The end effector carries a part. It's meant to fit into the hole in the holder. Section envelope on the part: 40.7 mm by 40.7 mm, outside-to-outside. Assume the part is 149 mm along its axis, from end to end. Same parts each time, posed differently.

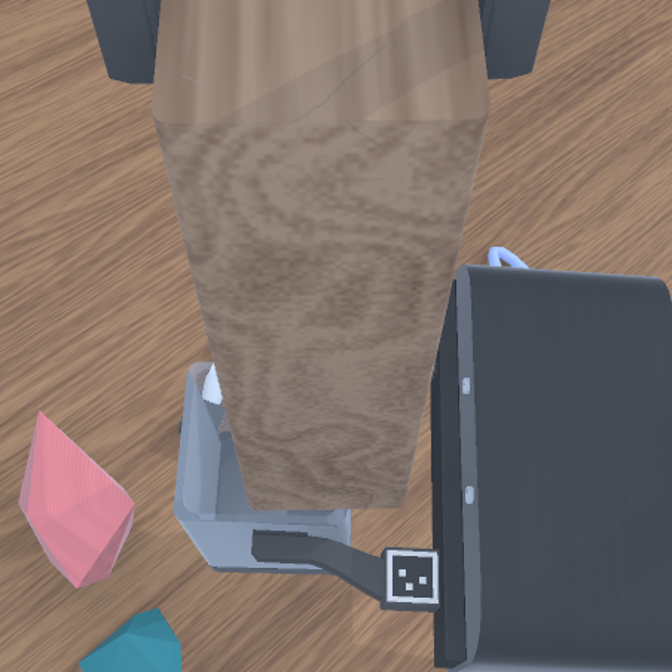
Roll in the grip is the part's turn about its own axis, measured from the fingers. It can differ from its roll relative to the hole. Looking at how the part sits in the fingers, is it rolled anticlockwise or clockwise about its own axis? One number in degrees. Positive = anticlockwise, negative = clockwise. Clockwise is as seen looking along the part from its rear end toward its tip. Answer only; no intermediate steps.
0
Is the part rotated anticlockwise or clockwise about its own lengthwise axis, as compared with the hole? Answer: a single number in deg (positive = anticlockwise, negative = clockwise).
3
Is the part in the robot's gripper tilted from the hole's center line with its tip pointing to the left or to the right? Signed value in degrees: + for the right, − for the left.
-2
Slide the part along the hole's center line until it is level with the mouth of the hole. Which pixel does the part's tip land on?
(329, 469)

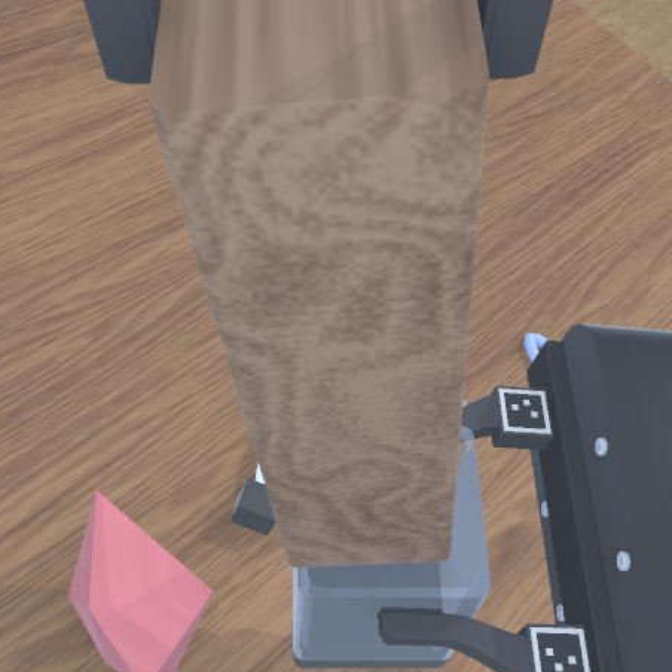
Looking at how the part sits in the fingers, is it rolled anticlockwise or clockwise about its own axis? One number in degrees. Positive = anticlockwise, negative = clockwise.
0
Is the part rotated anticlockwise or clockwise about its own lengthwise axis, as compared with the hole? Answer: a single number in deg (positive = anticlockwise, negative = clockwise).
0
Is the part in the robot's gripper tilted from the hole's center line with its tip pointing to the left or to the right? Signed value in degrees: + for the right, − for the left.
7
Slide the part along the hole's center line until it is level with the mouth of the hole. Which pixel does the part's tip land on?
(361, 512)

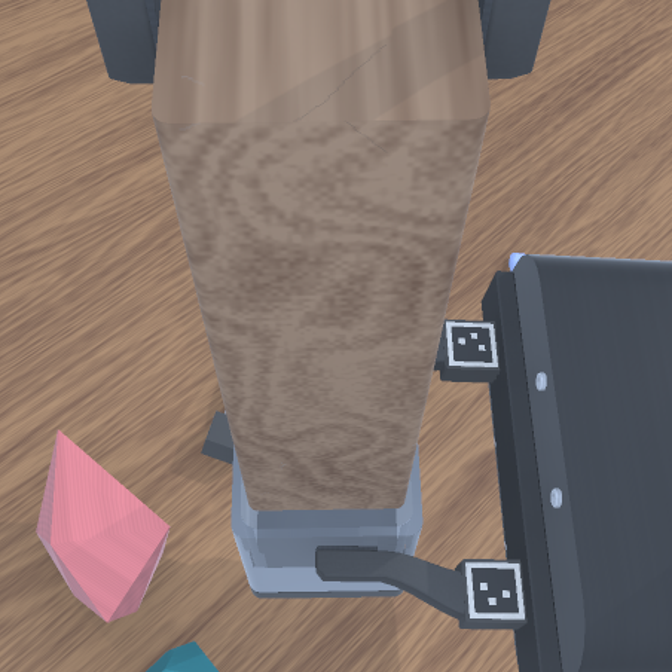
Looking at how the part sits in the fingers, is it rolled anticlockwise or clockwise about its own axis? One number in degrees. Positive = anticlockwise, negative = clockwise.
0
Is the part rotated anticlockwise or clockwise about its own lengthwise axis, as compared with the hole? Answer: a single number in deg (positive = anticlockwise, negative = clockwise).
0
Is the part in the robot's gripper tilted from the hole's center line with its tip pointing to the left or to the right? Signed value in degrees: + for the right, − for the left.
0
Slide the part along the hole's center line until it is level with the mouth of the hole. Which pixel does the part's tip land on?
(325, 446)

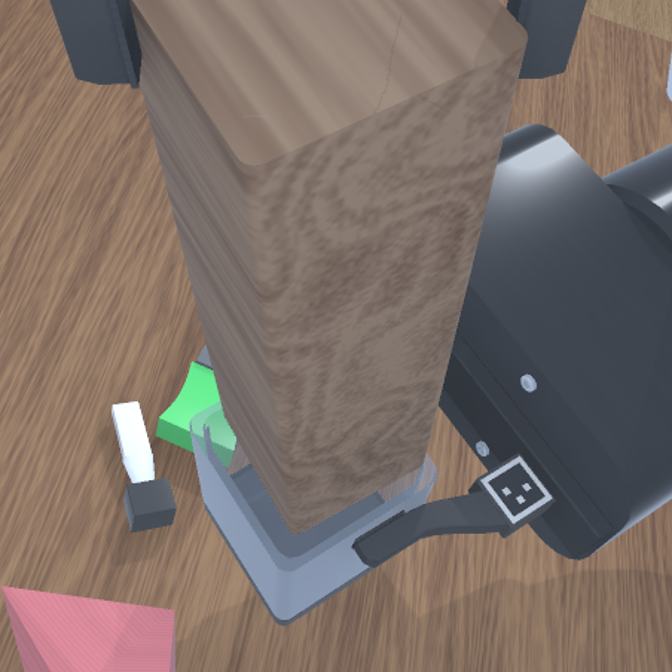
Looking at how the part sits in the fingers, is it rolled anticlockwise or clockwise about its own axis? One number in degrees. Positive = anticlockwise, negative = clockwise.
29
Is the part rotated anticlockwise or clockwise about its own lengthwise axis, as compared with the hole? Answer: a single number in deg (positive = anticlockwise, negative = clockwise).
-4
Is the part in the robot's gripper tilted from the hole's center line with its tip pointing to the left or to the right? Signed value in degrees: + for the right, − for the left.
4
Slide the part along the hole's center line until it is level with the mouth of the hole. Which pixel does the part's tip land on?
(322, 441)
